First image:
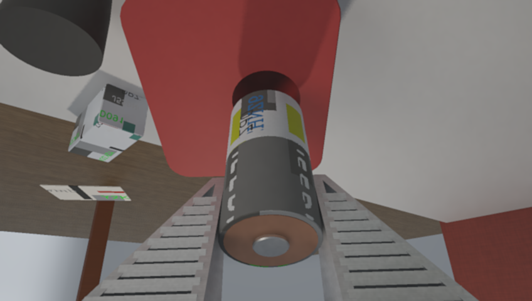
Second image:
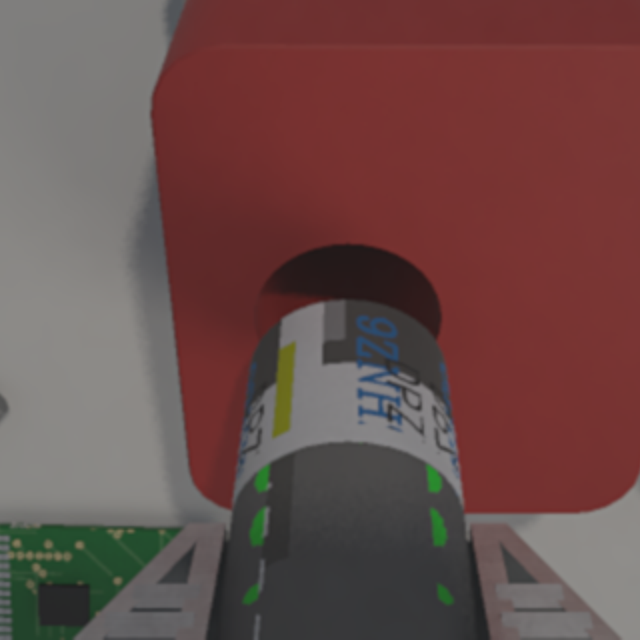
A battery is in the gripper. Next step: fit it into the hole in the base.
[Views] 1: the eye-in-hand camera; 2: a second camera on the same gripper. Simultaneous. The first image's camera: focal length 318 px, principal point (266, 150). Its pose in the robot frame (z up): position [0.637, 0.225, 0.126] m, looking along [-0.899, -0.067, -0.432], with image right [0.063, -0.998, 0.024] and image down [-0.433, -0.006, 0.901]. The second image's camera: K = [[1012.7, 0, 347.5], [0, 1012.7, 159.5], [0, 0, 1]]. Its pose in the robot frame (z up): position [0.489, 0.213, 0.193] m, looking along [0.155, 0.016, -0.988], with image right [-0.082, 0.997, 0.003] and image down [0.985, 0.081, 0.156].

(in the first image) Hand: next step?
It's lined up and straight, so slide it straight in.
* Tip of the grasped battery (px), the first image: (266, 120)
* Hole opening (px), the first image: (266, 101)
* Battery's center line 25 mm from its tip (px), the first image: (268, 170)
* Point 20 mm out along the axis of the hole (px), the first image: (267, 134)
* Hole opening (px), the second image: (347, 320)
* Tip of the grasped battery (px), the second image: (348, 376)
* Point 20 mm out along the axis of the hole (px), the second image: (348, 423)
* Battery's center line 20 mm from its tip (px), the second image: (348, 496)
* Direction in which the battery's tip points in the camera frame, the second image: [0.00, -0.51, 0.86]
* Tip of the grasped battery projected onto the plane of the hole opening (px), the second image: (347, 319)
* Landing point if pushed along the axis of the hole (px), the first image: (266, 101)
